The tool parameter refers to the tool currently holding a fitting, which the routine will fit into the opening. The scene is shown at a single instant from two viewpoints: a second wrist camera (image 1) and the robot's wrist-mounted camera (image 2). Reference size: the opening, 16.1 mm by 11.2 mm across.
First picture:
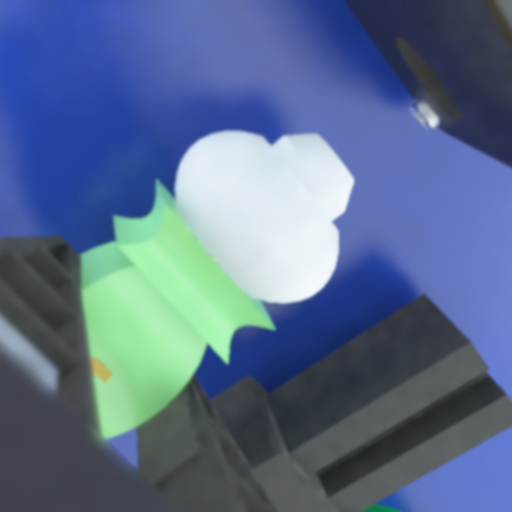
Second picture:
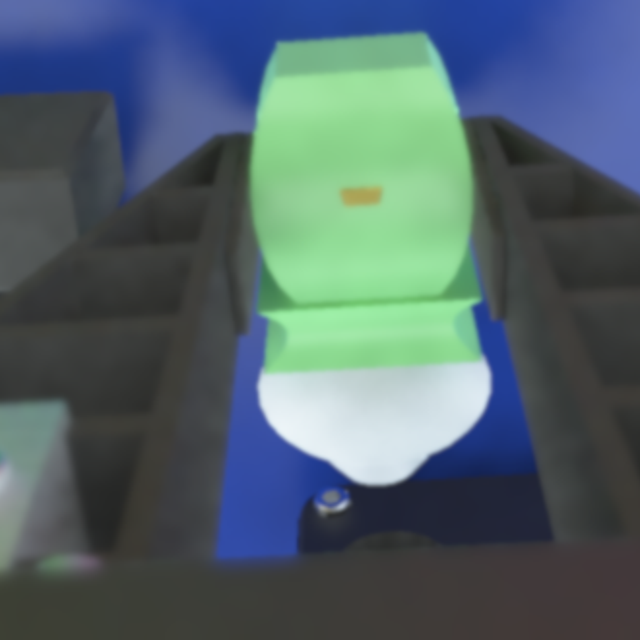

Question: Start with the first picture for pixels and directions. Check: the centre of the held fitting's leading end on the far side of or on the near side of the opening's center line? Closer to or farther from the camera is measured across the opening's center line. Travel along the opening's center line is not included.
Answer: far side
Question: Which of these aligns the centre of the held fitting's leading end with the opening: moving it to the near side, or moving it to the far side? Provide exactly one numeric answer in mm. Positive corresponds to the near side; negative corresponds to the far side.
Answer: 2
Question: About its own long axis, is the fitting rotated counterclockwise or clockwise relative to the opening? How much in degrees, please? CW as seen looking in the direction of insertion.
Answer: 0°
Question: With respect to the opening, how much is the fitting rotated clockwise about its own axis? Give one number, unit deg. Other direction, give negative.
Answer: 0
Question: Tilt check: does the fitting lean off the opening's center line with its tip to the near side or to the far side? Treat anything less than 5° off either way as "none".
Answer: none
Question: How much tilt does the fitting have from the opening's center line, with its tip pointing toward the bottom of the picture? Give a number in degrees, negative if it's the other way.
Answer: 0
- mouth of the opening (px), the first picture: (428, 80)
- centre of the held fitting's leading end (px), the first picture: (335, 157)
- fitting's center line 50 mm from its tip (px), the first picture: (98, 346)
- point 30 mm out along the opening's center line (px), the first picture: (263, 211)
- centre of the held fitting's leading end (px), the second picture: (379, 467)
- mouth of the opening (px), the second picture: (392, 558)
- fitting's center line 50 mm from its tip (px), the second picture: (359, 163)
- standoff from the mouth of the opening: 17 mm
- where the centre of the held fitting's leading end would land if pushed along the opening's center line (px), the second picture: (385, 551)
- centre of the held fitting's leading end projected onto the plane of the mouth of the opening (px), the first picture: (427, 83)
